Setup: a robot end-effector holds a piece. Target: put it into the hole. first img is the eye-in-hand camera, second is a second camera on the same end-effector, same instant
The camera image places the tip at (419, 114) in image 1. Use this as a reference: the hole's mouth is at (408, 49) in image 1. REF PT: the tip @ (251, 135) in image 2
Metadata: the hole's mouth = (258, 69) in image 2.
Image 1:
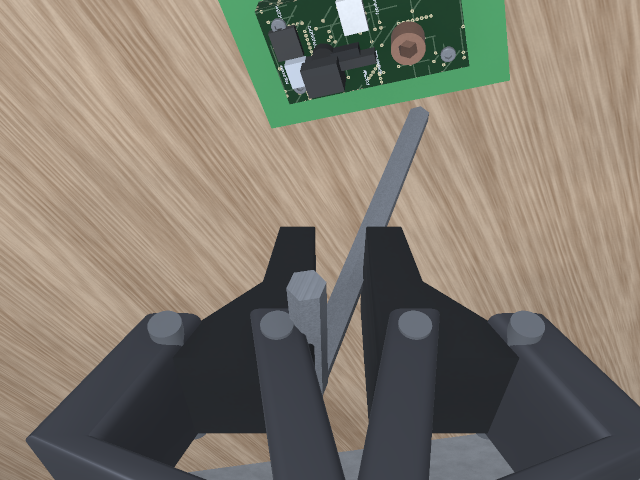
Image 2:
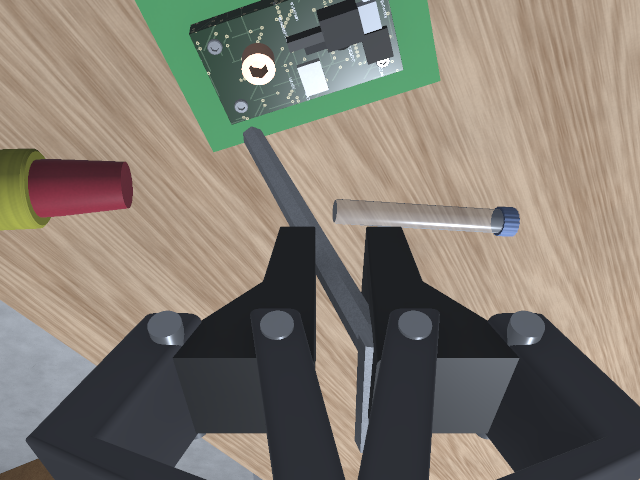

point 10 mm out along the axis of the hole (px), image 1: (408, 67)
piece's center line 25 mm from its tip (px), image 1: (391, 184)
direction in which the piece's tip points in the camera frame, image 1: [0.34, -0.72, 0.60]
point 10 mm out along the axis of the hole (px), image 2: (259, 86)
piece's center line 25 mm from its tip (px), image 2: (282, 187)
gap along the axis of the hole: 33.5 mm
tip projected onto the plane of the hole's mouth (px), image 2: (251, 72)
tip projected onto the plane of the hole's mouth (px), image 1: (416, 47)

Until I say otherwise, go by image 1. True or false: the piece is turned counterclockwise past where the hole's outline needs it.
False

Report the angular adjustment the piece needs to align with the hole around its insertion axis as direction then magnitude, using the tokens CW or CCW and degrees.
CCW 17

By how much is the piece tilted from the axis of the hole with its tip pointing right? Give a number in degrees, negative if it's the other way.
15

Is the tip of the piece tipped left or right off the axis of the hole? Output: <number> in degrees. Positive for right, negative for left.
15

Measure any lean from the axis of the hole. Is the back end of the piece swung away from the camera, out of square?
Yes

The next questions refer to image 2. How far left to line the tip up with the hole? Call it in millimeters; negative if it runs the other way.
-2.2

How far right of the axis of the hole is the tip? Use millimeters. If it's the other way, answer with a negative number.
-2.2
